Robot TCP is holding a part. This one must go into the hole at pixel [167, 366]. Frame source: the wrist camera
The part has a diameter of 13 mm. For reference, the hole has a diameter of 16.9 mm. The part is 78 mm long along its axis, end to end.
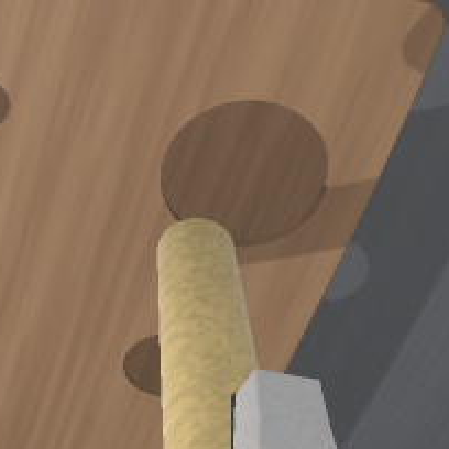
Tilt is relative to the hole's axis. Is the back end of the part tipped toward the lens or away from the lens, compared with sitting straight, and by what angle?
Toward the lens, 5°
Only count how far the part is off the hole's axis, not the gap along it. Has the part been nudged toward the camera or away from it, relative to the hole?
Toward it
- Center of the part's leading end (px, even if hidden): (195, 247)
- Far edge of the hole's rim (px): (170, 396)
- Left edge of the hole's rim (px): (123, 368)
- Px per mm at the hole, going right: 5.3
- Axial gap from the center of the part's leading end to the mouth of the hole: 1.8 mm
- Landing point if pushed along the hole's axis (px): (194, 241)
